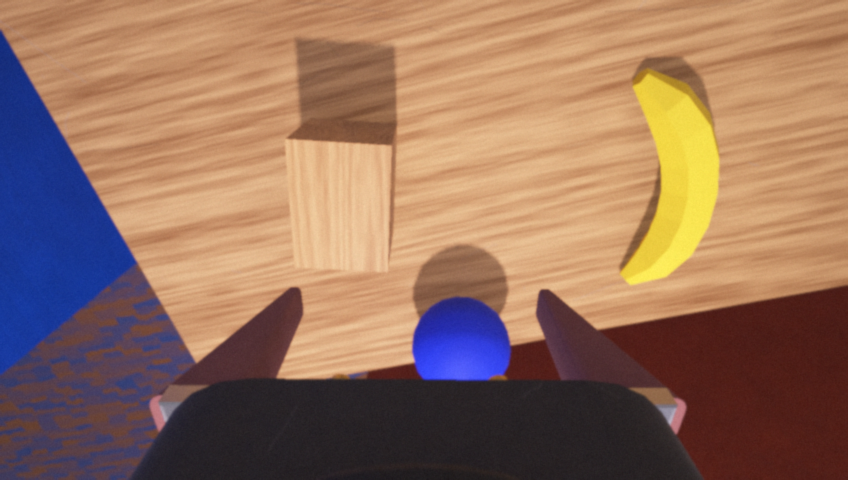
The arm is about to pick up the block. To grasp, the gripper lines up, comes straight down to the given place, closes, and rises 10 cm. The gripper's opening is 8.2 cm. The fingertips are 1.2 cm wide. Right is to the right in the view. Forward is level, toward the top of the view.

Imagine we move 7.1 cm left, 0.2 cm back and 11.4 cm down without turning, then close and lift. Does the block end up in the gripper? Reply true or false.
false

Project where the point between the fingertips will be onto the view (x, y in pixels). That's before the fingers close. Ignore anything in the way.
[300, 194]

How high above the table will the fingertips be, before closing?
3.8 cm

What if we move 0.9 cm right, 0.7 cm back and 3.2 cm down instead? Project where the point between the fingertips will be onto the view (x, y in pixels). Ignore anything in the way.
[441, 271]

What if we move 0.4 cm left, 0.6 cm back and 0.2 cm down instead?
[409, 312]
